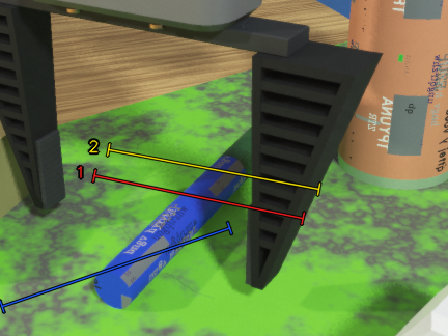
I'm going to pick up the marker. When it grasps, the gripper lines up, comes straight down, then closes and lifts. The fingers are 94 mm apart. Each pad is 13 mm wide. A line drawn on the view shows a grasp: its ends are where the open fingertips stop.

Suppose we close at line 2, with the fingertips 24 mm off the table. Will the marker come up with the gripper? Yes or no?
No
